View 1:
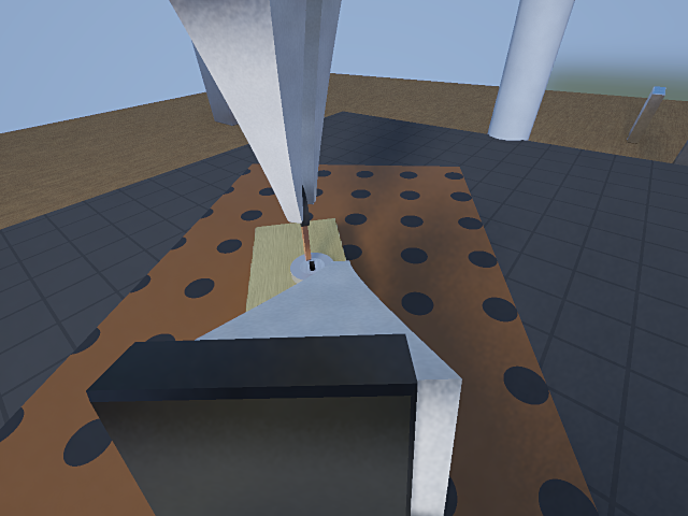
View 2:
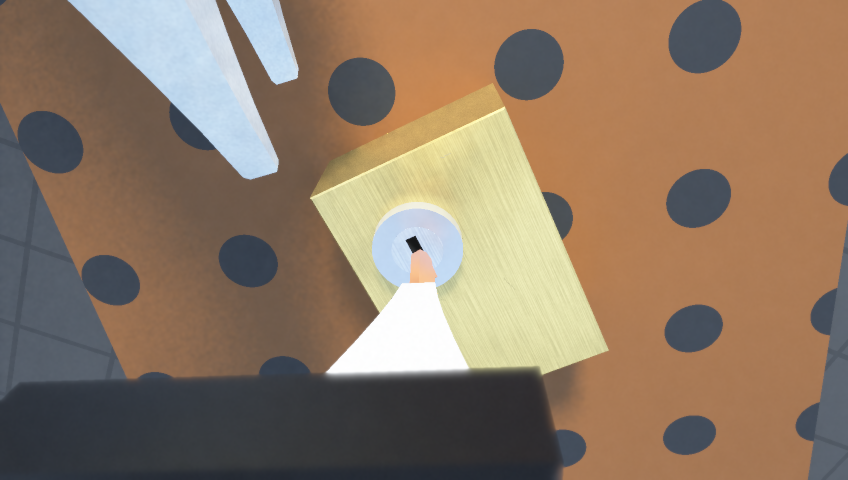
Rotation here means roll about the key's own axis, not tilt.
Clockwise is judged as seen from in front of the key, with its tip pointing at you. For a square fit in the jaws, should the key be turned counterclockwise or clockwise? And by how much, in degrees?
30° counterclockwise

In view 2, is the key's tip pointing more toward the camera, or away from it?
away
